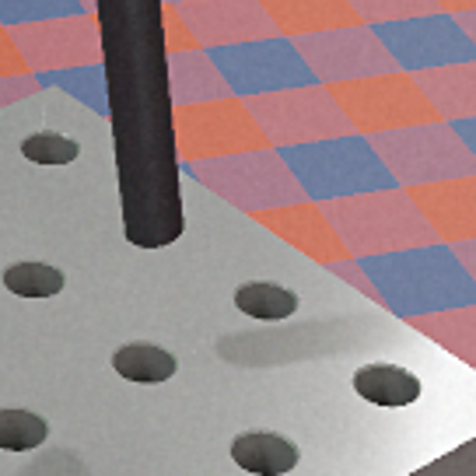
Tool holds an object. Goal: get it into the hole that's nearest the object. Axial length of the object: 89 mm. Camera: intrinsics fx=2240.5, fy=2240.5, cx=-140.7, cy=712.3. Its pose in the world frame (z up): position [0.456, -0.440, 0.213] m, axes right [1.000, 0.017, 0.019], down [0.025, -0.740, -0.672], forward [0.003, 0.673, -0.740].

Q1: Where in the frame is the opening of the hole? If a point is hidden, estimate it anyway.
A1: (144, 361)

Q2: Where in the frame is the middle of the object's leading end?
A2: (154, 235)

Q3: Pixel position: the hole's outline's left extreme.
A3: (113, 357)

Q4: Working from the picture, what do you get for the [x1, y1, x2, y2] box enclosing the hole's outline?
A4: [113, 341, 175, 381]

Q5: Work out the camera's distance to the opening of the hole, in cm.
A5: 29.7 cm

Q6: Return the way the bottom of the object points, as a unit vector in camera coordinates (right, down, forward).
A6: [0.18, 0.73, 0.66]

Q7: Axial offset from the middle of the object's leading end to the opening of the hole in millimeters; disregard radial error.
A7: 18.4 mm

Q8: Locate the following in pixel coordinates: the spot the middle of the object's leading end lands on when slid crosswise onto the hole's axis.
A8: (161, 244)

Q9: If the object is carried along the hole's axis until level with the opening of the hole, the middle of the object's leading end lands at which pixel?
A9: (138, 352)

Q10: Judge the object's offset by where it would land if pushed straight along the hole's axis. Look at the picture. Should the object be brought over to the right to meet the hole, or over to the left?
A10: right

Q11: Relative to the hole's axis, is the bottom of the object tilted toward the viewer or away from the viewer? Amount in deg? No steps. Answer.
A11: Toward, 4 deg

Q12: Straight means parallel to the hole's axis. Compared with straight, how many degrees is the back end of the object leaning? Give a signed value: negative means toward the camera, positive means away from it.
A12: +4°

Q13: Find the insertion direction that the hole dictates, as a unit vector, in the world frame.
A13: [0.00, 0.00, -1.00]

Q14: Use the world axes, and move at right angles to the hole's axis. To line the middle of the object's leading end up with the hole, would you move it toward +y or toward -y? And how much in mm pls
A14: -y, 1.8 mm

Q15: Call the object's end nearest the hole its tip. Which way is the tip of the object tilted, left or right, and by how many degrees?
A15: Right, 13 degrees

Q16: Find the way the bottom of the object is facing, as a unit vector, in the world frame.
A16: [0.21, -0.10, -0.97]
